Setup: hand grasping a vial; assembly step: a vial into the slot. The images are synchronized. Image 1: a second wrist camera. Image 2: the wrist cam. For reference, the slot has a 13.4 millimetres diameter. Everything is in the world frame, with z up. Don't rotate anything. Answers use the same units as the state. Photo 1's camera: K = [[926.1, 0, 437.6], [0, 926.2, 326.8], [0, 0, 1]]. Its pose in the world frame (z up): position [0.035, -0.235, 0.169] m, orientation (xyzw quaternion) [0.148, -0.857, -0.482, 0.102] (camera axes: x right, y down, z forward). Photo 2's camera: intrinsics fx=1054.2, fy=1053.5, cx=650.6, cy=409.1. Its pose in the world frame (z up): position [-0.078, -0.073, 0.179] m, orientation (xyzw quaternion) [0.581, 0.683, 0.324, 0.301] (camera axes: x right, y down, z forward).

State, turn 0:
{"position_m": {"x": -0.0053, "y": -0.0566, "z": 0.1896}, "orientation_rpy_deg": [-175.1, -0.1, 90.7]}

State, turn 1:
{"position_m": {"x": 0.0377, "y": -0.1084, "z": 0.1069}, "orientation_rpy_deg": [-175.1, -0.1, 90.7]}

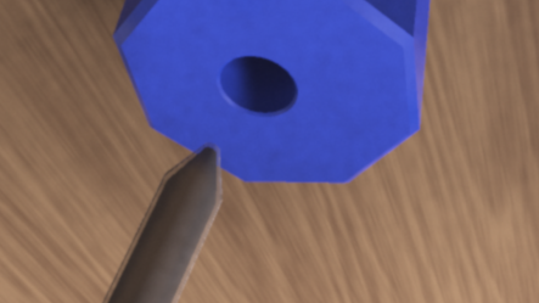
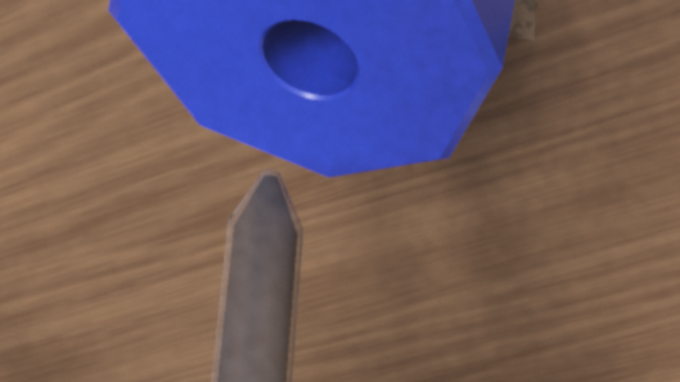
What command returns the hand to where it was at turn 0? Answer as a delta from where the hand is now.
{"x": -0.0430, "y": 0.0518, "z": 0.0827}
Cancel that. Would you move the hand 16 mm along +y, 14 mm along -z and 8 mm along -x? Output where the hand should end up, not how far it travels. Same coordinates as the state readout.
{"x": 0.0297, "y": -0.0924, "z": 0.0929}
